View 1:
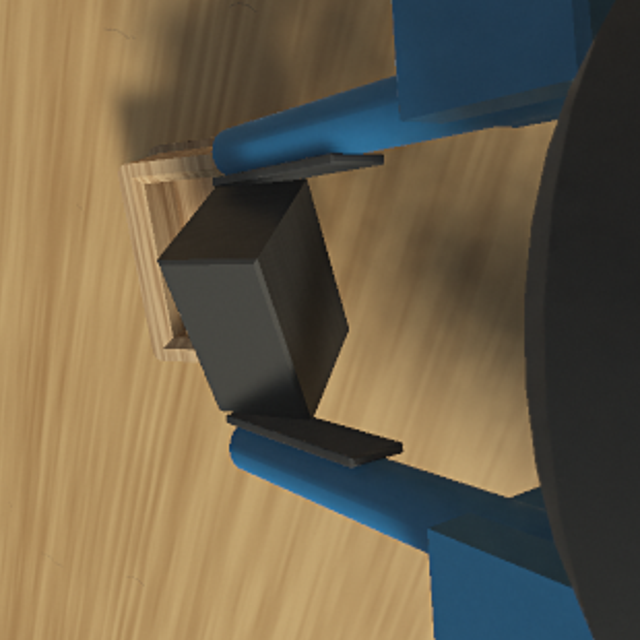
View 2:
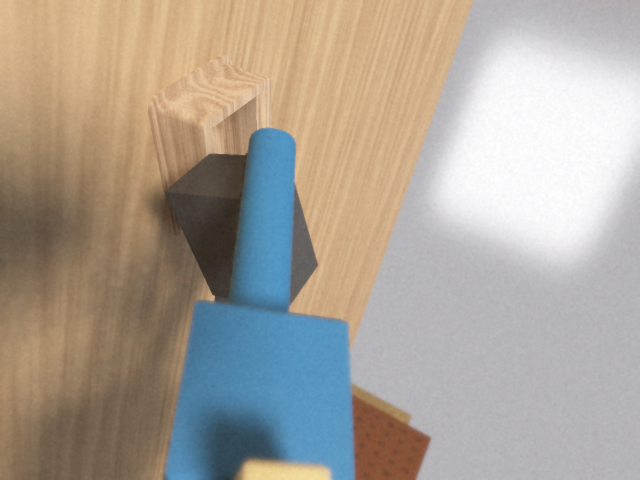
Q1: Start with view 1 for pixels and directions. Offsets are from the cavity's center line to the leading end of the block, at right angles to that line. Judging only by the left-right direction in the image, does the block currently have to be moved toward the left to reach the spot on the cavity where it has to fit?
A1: Yes

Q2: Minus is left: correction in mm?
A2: -23.7 mm

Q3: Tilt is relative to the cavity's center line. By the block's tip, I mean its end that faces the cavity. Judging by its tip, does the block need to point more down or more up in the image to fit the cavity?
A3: down

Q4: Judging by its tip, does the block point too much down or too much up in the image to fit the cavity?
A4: up

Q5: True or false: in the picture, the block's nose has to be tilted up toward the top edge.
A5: False

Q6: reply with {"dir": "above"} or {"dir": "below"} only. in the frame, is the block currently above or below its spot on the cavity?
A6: {"dir": "above"}
